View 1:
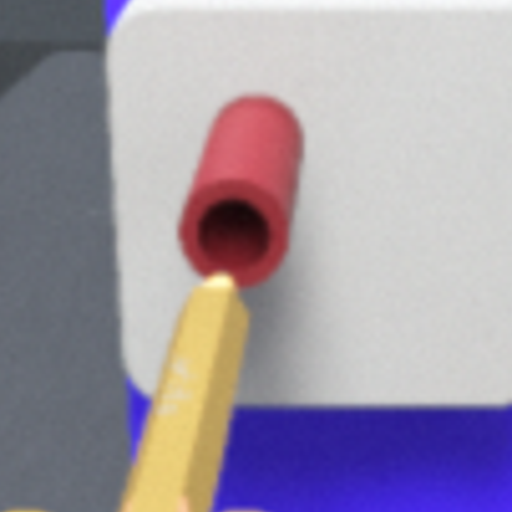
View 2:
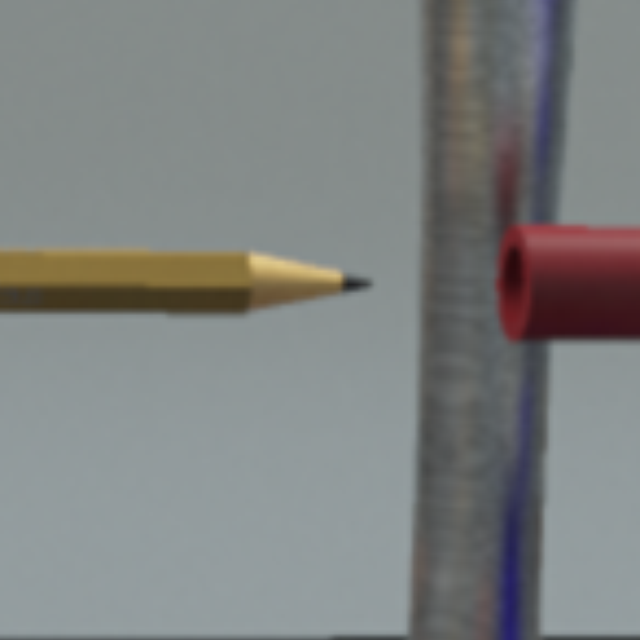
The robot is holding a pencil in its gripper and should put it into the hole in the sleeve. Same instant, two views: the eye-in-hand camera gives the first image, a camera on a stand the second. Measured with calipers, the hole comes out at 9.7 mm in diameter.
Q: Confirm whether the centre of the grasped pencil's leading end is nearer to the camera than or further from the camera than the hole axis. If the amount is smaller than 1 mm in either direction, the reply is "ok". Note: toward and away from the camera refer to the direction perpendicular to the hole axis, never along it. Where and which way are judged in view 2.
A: ok
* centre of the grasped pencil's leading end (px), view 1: (223, 276)
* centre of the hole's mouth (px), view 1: (233, 234)
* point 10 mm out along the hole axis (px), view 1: (228, 255)
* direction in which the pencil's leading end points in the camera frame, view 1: [0.00, -0.42, 0.91]
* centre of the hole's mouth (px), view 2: (513, 283)
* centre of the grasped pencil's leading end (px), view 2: (371, 283)
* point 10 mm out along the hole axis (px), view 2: (436, 283)
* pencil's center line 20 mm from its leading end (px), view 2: (213, 282)
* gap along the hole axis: 18.4 mm
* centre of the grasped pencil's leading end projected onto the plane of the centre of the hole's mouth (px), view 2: (513, 284)
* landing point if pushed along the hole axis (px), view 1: (234, 235)
